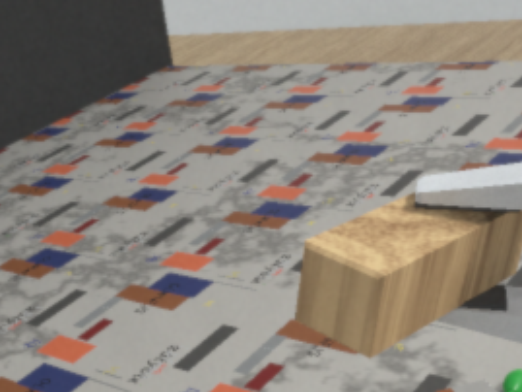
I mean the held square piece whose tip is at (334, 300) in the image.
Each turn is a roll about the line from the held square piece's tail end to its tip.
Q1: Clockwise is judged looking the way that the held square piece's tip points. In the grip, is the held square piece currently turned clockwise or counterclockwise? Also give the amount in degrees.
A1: counterclockwise, 8.4 degrees
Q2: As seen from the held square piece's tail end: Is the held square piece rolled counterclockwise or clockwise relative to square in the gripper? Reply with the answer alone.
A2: counterclockwise
